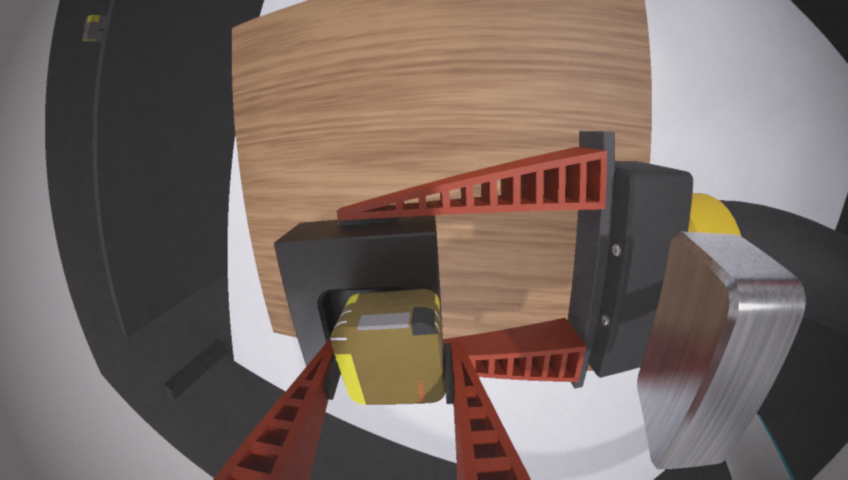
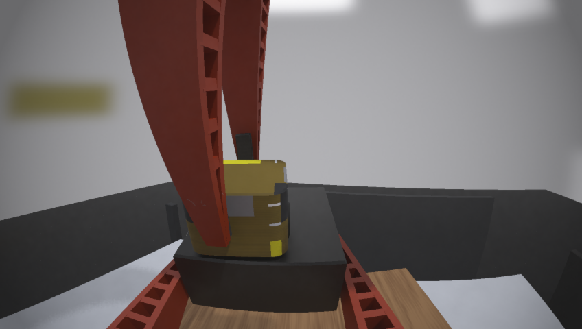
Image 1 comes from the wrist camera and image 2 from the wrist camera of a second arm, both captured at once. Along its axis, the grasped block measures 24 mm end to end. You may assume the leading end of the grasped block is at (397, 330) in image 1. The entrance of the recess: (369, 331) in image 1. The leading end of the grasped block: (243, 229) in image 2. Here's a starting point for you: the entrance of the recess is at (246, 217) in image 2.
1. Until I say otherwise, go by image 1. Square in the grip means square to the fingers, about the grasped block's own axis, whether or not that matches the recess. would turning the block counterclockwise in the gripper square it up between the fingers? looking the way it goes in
no
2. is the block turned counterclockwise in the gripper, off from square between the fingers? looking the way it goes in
yes
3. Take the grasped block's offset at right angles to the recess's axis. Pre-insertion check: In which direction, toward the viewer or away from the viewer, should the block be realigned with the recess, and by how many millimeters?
Away from the viewer, 4.5 mm
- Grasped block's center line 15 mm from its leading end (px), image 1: (392, 353)
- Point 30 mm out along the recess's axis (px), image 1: (356, 381)
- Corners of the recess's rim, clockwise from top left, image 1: (318, 293), (410, 289), (418, 364), (335, 365)
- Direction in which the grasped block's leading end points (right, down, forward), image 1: [0.04, -0.31, 0.95]
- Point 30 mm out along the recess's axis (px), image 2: (240, 152)
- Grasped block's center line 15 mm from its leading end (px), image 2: (240, 195)
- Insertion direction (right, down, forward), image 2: [0.00, 0.94, 0.33]
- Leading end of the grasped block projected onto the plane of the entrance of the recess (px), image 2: (244, 232)
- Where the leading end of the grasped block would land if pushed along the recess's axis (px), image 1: (397, 328)
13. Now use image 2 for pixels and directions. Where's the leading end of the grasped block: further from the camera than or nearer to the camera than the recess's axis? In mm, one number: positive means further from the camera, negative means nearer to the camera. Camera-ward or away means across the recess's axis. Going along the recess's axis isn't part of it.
-11.3
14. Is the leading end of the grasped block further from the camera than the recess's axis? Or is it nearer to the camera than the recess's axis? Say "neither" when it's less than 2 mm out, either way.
Nearer
